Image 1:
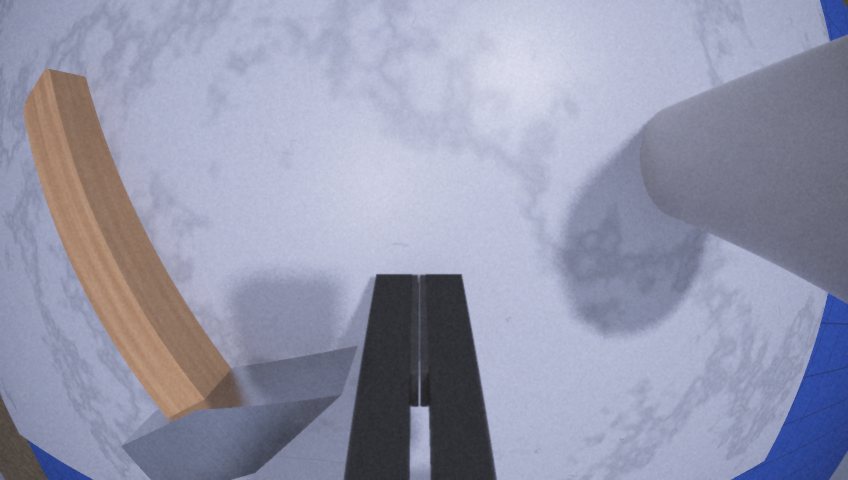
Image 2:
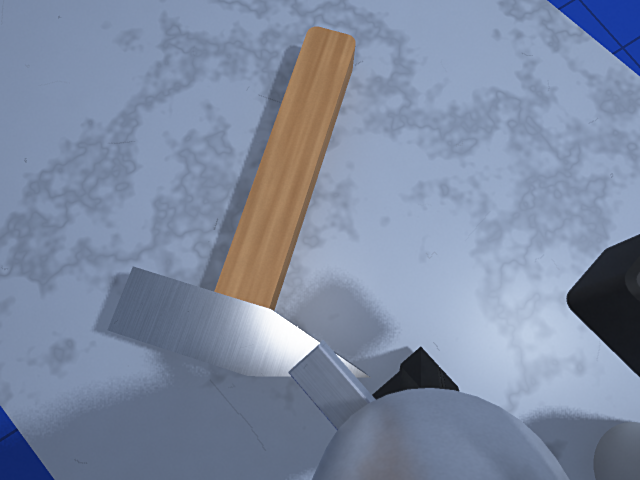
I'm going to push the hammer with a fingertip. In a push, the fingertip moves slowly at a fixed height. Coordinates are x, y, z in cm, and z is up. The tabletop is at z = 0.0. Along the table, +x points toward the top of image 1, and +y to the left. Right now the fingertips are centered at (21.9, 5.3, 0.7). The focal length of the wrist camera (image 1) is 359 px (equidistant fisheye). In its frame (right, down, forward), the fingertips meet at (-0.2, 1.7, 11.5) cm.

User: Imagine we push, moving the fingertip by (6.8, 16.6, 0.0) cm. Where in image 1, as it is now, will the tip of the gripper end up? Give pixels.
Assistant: (62, 132)

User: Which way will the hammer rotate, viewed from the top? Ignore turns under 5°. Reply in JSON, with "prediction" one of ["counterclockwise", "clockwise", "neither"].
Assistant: {"prediction": "counterclockwise"}
